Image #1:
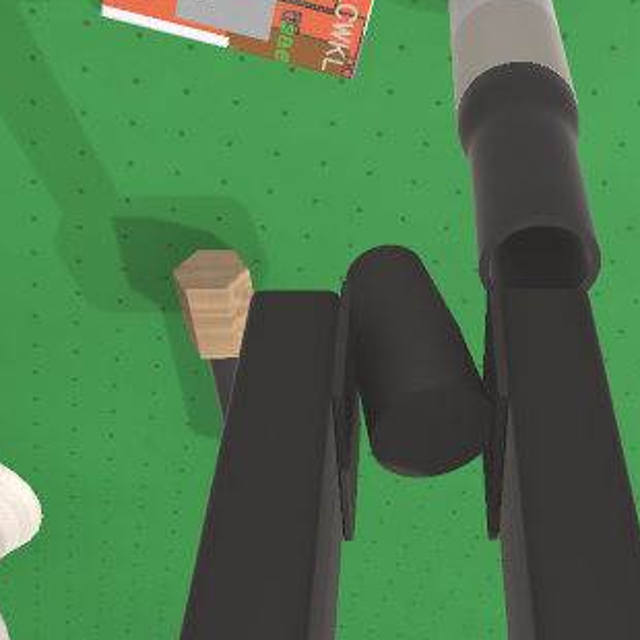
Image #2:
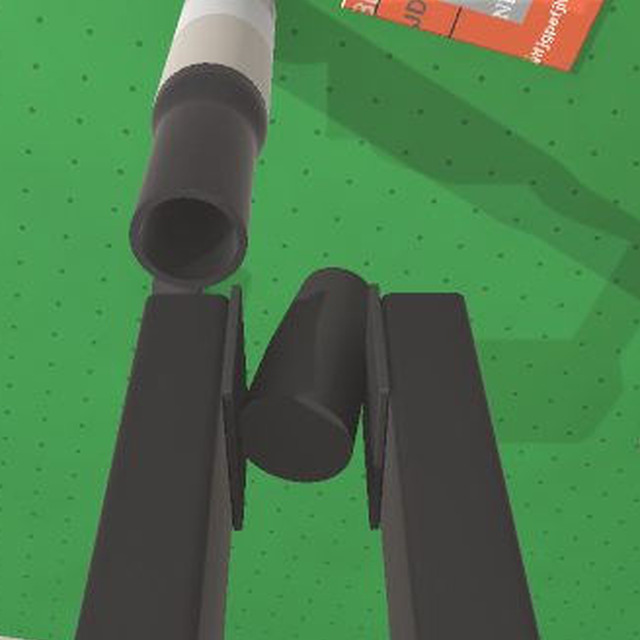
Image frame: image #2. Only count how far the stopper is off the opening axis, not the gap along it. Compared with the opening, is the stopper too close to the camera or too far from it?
Too far

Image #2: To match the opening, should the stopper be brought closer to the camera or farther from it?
Closer

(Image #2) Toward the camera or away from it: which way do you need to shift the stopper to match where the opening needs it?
Toward

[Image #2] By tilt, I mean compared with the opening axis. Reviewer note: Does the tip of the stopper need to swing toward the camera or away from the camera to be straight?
The tip needs to swing 2° away from the camera.

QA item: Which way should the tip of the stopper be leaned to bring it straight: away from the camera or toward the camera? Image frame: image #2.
The tip should be leaned 2° away from the camera.

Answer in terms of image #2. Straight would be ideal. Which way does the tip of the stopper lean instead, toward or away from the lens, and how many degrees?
Toward the lens, 2°

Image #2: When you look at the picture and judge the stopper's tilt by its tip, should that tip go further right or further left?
The tip should go further left.

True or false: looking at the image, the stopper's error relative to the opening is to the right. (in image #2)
True

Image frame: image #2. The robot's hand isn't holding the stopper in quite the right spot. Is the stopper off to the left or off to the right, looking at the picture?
It's off to the right.

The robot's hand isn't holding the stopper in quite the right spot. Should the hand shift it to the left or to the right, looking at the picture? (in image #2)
It should shift it to the left.
